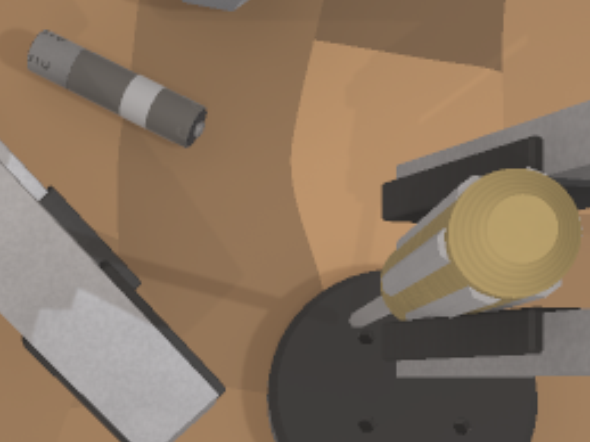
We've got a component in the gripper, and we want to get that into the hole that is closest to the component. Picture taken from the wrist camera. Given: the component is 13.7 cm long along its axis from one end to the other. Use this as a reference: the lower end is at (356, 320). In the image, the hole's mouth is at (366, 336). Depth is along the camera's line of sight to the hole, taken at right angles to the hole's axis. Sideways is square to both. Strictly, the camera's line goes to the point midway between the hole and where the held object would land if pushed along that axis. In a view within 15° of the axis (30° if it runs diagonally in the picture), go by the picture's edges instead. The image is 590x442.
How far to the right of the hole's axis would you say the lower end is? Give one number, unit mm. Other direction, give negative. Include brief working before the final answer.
Lower end at (356, 320), hole at (366, 336)
Gap along the axis ≈ 5.1 mm
Pushed straight in, it lands at (353, 327)
Its miss has a component of 15.1 px to the left
Scale that way ≈ 4.65 px/mm
Offset = 15.1 / 4.65 = 3.2 mm
Final answer: -3.2
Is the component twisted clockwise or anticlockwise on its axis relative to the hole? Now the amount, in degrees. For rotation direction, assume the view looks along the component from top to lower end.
Hard to tell from this view: somewhere between 3° clockwise and 32° anticlockwise. I'd look again from closer, or from another side.
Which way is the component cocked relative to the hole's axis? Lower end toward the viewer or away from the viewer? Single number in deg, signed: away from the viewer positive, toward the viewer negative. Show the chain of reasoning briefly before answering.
Lower end at (356, 320)
50 mm back along its center line: (389, 302)
If it were straight, that would be at (391, 234)
The difference has a component of 60.9 px toward the viewer
At about 5.54 px/mm, that's 60.9 / 5.54 = 11.0 mm
Its top leans asin(11.0 / 50) = 13° that way, so its lower end points away from the viewer
Final answer: 13
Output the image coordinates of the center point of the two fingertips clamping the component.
(440, 274)
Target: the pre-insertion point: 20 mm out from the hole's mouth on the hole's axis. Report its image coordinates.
(379, 308)
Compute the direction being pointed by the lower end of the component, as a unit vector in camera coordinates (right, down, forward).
[0.09, 0.00, 1.00]
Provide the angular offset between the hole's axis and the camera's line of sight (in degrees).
18°
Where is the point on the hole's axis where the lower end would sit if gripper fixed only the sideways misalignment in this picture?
(369, 329)
